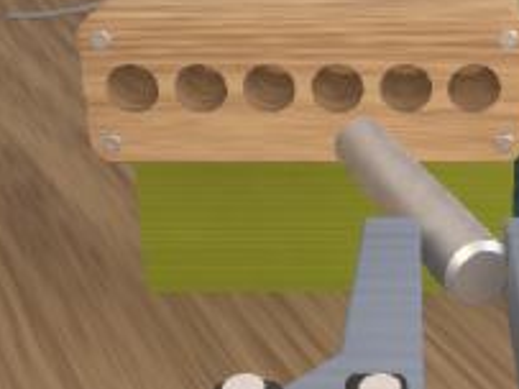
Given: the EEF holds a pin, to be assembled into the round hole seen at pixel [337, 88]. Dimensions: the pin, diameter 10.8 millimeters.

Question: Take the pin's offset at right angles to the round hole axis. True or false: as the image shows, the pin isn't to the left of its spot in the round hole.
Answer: True

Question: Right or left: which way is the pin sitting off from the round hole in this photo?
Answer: right

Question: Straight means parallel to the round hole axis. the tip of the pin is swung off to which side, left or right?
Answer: left

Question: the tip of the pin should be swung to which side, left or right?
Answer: right

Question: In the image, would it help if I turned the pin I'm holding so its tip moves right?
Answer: Yes

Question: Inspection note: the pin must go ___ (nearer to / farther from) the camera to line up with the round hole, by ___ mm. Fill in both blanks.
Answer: Farther from, 1.8 mm

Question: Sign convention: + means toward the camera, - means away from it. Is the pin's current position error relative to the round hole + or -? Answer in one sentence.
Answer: The error is +.

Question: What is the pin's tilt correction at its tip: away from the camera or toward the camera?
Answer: The tip needs 6.6° toward the camera.
